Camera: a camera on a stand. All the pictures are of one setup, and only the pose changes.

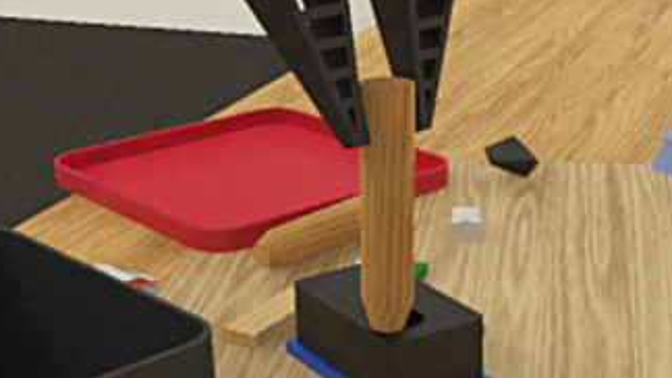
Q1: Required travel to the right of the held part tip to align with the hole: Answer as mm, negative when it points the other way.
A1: 4
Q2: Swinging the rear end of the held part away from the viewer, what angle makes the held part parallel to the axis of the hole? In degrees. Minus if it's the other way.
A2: -2
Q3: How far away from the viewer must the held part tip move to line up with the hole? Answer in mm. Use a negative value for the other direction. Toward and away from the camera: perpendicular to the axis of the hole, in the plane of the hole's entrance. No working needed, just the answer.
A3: 8
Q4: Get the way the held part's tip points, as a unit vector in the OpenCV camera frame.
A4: [0.00, 0.91, 0.42]
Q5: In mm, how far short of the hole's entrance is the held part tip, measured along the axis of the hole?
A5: 1 mm

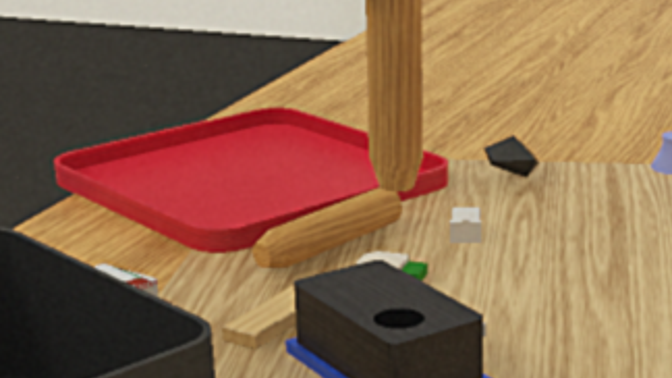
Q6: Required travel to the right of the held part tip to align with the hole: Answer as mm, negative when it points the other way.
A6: 0
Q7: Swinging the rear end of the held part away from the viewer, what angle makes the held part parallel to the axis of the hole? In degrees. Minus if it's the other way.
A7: 0
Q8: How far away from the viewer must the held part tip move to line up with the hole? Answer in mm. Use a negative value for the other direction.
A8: 0
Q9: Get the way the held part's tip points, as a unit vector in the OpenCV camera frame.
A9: [0.01, 0.90, 0.45]
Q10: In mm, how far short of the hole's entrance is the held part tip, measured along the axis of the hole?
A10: 54 mm

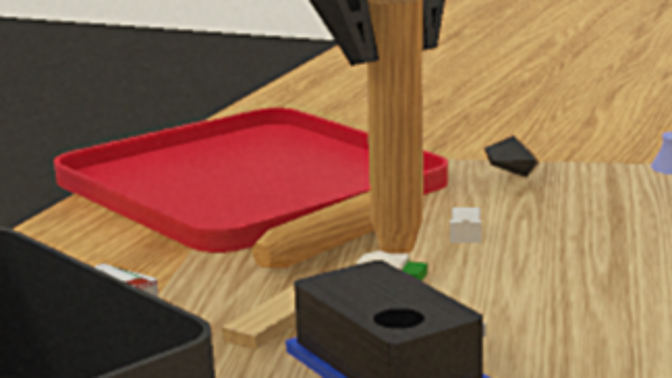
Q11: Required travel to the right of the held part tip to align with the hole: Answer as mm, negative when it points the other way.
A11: 0
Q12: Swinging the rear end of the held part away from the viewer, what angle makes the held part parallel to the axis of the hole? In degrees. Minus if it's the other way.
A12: 0
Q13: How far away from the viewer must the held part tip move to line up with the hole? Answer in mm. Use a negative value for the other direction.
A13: 0
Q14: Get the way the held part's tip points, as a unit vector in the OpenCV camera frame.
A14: [0.01, 0.90, 0.45]
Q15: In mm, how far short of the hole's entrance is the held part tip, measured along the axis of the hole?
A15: 29 mm

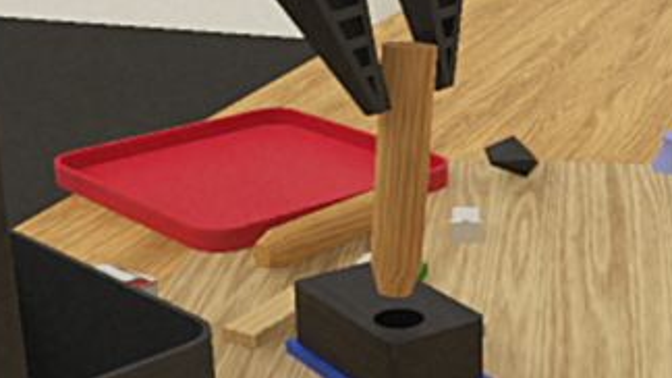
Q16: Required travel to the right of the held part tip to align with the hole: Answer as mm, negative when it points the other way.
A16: 1
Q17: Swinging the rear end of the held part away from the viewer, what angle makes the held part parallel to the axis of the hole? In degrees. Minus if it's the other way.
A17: -5
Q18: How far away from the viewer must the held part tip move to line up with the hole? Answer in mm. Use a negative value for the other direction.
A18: 1
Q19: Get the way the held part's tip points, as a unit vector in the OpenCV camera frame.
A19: [-0.06, 0.93, 0.36]
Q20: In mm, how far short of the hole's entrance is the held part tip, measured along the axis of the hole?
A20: 12 mm

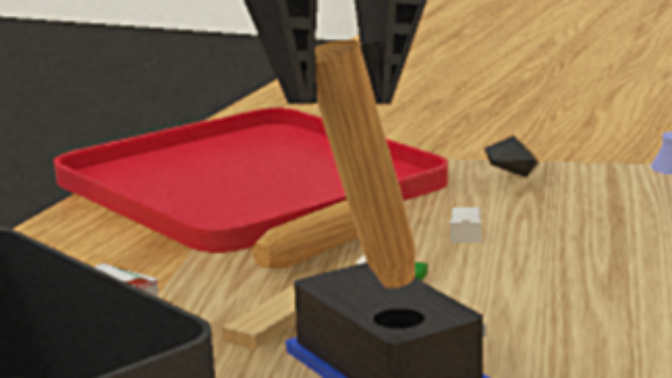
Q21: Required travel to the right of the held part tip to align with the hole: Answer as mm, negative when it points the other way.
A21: 0
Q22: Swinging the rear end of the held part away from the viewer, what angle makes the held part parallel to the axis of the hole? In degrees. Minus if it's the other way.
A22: 6
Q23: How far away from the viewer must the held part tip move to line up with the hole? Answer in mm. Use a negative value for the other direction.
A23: 0
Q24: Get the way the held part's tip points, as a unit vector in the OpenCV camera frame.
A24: [0.25, 0.82, 0.52]
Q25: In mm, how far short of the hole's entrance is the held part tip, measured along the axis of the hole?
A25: 16 mm

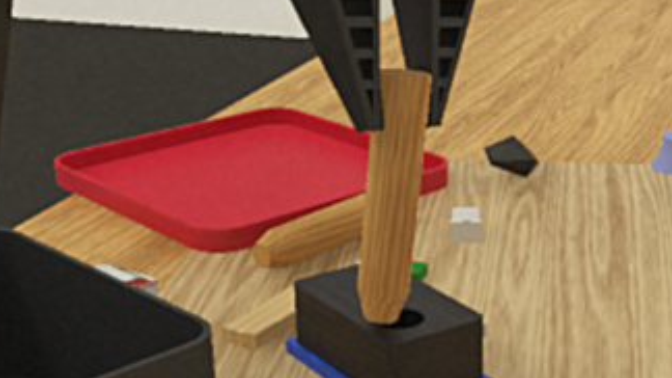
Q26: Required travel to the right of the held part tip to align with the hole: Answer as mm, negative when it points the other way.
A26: 7
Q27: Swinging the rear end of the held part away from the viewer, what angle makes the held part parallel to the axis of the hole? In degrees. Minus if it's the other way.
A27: -6
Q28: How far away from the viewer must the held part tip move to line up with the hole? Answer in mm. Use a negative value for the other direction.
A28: 6
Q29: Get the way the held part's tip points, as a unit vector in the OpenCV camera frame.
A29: [-0.10, 0.93, 0.35]
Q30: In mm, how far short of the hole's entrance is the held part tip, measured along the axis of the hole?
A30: 3 mm

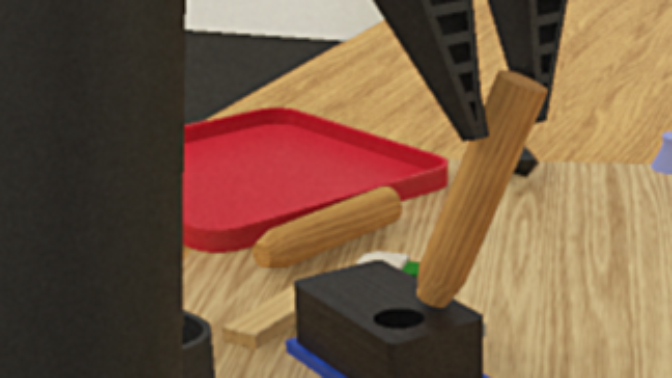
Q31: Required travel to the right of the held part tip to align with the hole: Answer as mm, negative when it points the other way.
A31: -13
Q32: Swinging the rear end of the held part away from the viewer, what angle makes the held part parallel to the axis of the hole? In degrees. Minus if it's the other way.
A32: -1
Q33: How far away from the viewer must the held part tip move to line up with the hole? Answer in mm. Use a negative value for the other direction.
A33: -13
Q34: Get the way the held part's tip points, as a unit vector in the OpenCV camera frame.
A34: [-0.36, 0.84, 0.41]
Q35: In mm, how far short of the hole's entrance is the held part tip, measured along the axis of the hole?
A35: 2 mm

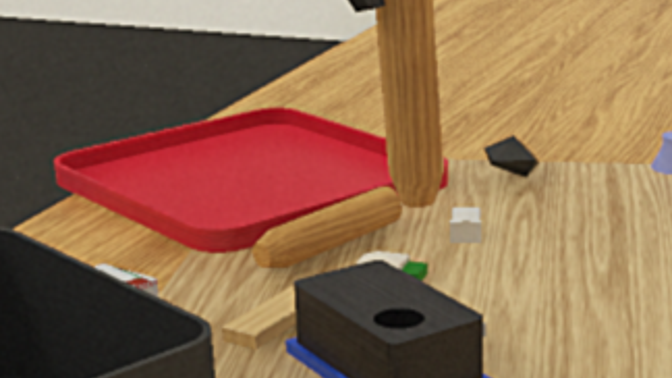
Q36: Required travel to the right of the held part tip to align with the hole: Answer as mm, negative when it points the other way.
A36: -8
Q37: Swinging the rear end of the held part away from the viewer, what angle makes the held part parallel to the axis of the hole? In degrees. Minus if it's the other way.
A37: 5
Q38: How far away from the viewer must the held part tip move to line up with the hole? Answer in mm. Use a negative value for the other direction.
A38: 10
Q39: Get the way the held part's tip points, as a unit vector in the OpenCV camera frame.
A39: [0.07, 0.85, 0.52]
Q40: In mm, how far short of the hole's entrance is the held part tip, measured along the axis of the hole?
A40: 52 mm
